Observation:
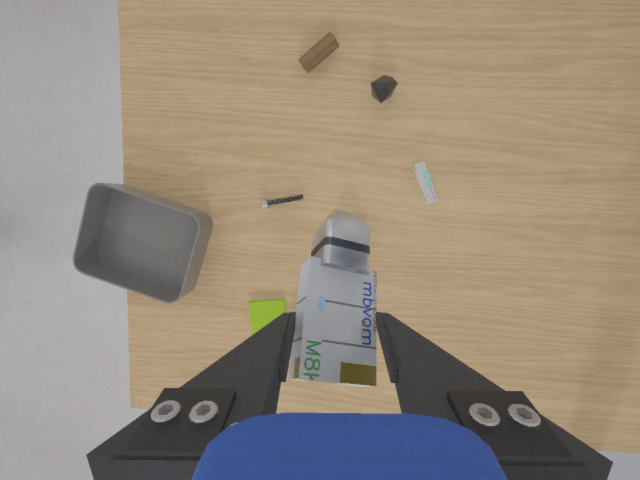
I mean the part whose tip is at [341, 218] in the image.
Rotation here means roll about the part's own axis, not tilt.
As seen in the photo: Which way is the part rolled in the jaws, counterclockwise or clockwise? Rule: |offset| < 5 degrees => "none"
clockwise
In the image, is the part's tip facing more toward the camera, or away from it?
away
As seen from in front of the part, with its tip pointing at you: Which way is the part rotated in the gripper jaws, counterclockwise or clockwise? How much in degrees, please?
22 degrees counterclockwise
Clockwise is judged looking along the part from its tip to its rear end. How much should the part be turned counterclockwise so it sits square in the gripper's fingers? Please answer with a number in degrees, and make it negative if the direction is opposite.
-22
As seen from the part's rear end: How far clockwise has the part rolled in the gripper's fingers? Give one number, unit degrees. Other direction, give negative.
22
